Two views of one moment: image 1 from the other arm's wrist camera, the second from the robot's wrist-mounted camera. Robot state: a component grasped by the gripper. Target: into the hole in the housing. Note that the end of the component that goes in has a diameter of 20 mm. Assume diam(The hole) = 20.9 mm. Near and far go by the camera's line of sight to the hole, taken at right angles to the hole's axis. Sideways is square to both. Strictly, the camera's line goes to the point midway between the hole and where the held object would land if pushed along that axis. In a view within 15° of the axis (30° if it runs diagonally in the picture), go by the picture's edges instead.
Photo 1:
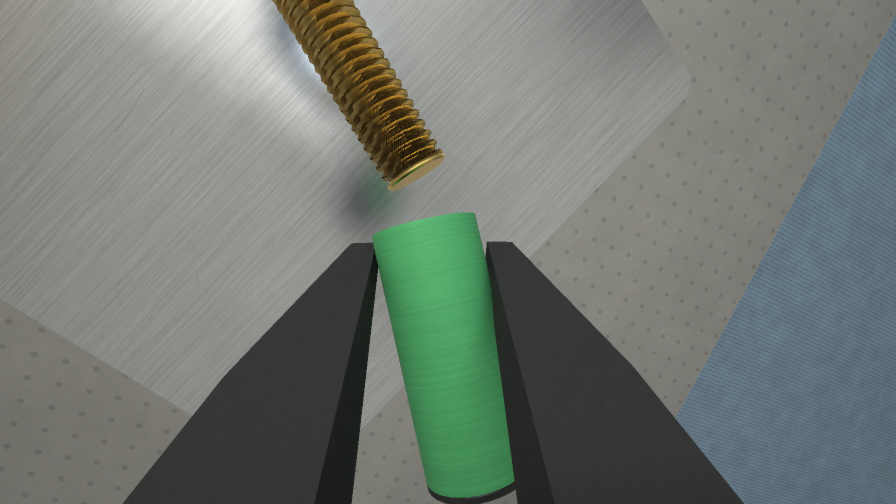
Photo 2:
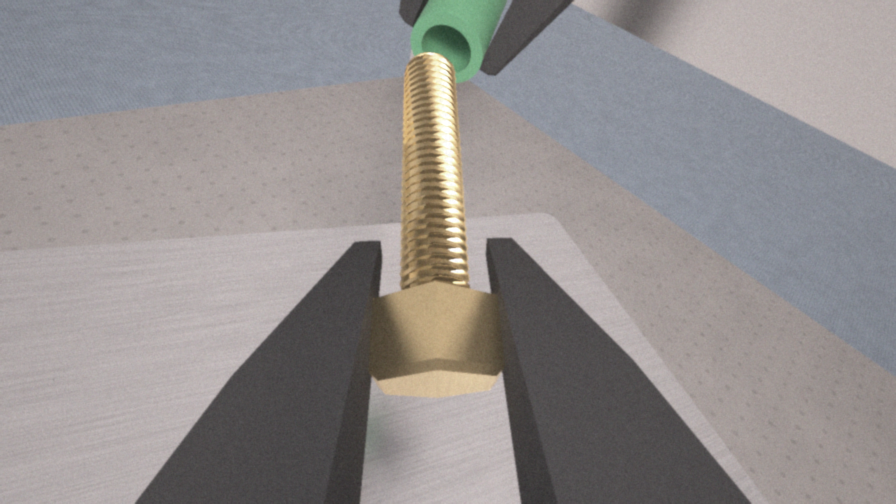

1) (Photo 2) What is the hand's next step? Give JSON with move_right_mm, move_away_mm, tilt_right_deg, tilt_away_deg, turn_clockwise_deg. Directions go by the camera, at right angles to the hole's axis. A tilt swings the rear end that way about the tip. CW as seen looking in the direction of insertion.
{"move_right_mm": 1.6, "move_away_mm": -1.2, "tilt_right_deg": -17, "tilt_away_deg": 8, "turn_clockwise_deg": 0}
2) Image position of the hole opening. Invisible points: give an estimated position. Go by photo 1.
[423, 226]
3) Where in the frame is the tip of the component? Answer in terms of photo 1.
[418, 174]
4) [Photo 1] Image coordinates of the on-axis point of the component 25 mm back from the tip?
[372, 99]
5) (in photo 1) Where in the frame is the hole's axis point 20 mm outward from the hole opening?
[408, 159]
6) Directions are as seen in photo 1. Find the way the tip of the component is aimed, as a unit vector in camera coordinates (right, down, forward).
[0.52, 0.85, 0.06]
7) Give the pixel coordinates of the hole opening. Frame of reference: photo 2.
[446, 50]
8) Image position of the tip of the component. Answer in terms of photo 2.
[429, 74]
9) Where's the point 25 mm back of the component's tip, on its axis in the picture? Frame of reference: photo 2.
[430, 119]
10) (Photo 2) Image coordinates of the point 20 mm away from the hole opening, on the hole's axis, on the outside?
[430, 81]
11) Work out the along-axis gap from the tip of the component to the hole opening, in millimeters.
15.3
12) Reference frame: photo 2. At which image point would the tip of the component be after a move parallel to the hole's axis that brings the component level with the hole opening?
[441, 50]
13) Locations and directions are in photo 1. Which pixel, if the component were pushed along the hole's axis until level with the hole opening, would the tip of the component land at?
[429, 225]
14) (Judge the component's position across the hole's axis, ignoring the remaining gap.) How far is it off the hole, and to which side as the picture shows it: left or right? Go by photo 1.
1.7 mm to the right
